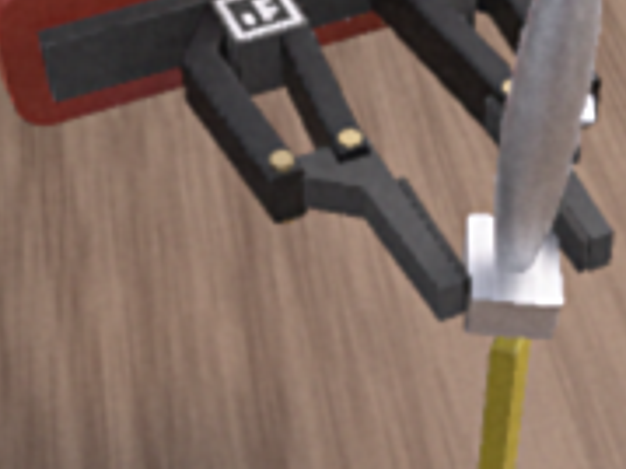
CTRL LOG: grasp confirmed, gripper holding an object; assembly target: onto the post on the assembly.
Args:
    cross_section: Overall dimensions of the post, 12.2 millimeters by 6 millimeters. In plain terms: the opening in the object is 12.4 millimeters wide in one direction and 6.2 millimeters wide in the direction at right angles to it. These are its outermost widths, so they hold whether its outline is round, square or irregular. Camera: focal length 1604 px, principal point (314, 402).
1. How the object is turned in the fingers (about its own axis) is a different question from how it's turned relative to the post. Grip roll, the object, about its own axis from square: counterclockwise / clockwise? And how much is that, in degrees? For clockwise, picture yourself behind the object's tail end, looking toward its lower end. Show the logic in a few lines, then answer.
Across its lower end, its midline runs from (462, 291) to (550, 298)
Square in the fingers, that would run from (466, 305) to (545, 285)
So it's rolled about 25° clockwise
So: Clockwise, 25 degrees
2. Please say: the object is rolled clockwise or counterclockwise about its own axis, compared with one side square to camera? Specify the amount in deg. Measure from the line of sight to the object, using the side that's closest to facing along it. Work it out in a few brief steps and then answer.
Across its lower end, its midline runs from (462, 291) to (550, 298)
Square to the camera, that would run from (462, 286) to (550, 304)
So it's rolled about 10° counterclockwise
So: Counterclockwise, 10 degrees
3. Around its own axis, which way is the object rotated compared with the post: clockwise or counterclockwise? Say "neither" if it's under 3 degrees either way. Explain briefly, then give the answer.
Across its lower end, its midline runs from (462, 291) to (550, 298)
Matched to the post, that would run from (464, 281) to (548, 309)
So it's rolled about 20° counterclockwise
So: Counterclockwise
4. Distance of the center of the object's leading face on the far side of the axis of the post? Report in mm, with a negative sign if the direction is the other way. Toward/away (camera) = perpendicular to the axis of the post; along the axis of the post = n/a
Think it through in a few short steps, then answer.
Lower end at (506, 295), post at (512, 330)
Gap along the axis ≈ 16.8 mm
Pushed straight on, it lands at (500, 354)
Its miss has a component of 25.2 px to the near side
Scale that way ≈ 3.3 px/mm
Offset = 25.2 / 3.3 = 7.6 mm
So: -7.6
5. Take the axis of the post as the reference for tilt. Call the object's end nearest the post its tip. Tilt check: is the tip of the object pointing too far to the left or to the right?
left
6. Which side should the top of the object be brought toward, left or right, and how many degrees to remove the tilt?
Left, 4°
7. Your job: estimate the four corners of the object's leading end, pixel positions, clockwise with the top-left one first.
(461, 251), (547, 257), (553, 341), (463, 334)
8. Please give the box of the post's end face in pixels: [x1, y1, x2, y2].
[494, 312, 529, 349]
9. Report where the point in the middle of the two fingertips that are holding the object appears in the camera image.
(527, 277)
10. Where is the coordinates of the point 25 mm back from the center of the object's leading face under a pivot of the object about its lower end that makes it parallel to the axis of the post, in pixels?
(516, 197)
